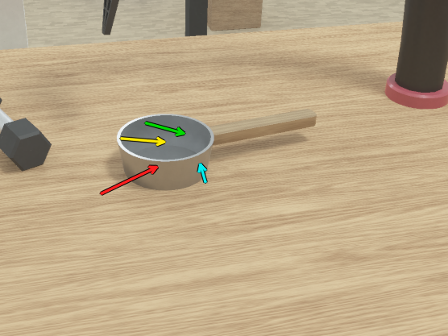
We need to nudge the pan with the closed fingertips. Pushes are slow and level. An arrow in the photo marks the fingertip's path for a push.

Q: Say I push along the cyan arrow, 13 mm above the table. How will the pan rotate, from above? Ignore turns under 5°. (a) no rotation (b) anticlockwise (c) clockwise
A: b
